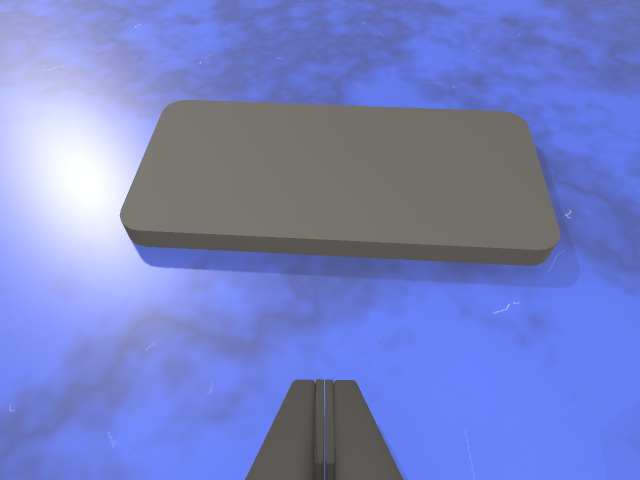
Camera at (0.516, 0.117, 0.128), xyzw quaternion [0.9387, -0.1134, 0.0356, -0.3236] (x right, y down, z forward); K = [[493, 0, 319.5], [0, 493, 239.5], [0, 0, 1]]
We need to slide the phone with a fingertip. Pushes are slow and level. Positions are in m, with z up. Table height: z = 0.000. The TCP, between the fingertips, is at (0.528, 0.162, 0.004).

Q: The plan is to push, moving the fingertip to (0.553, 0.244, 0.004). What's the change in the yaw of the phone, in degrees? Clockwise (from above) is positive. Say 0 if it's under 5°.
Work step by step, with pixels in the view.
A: The push goes from (324, 395) to (337, 162).
In the view, it goes mostly up.
The center of mass is at (338, 173).
The push's line passes through the center of mass.
Pushing up, through the center of mass, slides it with almost no turn.
Answer: 0
